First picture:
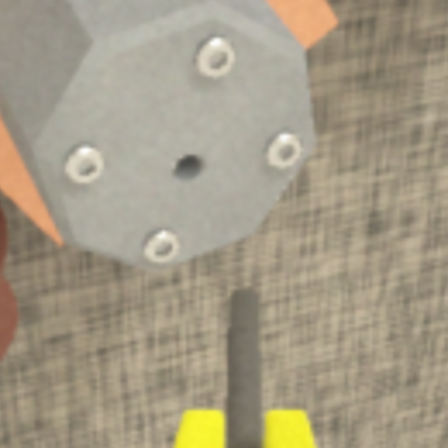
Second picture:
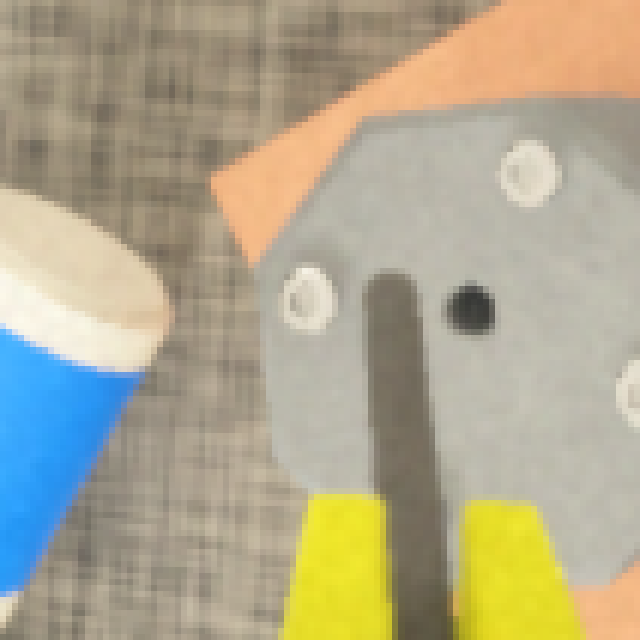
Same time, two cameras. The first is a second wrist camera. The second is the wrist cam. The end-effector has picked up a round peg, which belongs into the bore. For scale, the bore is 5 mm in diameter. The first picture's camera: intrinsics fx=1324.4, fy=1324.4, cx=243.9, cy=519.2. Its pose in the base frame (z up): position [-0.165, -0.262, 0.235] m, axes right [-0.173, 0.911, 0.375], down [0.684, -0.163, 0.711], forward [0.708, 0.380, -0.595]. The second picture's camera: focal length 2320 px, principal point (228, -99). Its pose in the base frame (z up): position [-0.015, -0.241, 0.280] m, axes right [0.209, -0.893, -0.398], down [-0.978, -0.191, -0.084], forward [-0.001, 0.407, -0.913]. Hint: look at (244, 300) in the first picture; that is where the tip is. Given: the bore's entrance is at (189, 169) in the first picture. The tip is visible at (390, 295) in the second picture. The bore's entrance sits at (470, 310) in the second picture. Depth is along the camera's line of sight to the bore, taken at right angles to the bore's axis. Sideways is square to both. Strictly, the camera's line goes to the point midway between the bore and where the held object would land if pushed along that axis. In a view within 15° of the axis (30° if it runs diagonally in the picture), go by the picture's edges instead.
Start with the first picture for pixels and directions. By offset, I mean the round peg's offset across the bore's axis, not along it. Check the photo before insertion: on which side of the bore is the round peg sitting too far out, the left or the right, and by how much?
The left, 3.5 mm
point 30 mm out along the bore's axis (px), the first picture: (258, 279)
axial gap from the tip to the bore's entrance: 29.7 mm
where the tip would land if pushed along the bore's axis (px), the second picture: (493, 273)
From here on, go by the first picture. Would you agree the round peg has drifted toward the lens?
No
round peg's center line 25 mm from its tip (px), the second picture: (401, 426)
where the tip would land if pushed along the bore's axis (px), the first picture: (177, 191)
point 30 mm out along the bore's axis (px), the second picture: (363, 336)
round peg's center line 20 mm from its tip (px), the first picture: (244, 357)
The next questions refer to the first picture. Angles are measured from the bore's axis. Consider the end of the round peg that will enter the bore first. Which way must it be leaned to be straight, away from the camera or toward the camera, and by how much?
Toward the camera, 25°
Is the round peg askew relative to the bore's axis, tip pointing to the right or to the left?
right
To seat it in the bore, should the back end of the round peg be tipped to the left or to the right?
right
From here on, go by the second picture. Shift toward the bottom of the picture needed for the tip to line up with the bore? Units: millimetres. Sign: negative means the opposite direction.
2.9
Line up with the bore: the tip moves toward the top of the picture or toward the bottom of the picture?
down
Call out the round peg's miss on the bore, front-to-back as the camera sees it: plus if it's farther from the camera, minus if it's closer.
-3.1 mm
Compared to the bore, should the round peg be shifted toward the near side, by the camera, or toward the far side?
Toward the far side, 3.1 mm.
